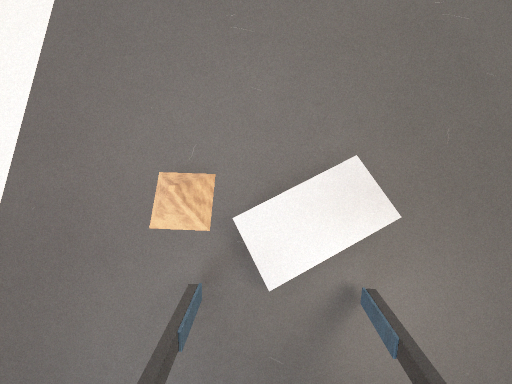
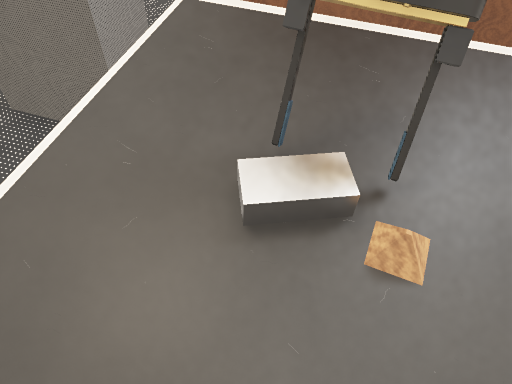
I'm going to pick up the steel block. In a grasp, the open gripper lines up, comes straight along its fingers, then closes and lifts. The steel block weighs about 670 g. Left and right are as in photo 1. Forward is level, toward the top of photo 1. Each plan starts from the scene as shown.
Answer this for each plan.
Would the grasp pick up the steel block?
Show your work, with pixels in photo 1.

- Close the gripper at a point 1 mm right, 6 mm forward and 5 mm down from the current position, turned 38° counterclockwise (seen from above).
Open fingertips: (219, 331) and (338, 235)
Their height above the table: 6 mm
Way in: a finger hits the steel block at (368, 235).
Answer: No

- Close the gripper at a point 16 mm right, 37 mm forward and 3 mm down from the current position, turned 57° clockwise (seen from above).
Open fingertips: (266, 171) and (350, 293)
Their height above the table: 8 mm
Way in: clear.
The fingers overlap it by 23 mm from their tips.
Width at the pads: 43 mm
Once gripped, the pads press on it about 5° from head-on.
Weight: about 670 g
Center of mass: (312, 222)
The pads can hold that.
Answer: Yes

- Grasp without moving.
Open fingertips: (202, 290) and (361, 295)
Their height above the table: 11 mm
Way in: clear.
The fingers overlap it by 6 mm from their tips.
They meet a corner or a slope.
That's too steep for friction to hold.
Answer: No

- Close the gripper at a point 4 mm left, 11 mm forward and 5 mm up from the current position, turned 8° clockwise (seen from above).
Open fingertips: (195, 259) and (353, 286)
Their height above the table: 16 mm
Way in: clear.
The fingers overlap it by 13 mm from their tips.
They meet a corner or a slope.
That's too steep for friction to hold.
Answer: No

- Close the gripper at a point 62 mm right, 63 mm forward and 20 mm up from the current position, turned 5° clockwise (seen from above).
Open fingertips: (313, 163) and (475, 180)
Their height above the table: 31 mm
Way in: clear.
Between the pads: nothing. They close 4 mm short of it.
Answer: No
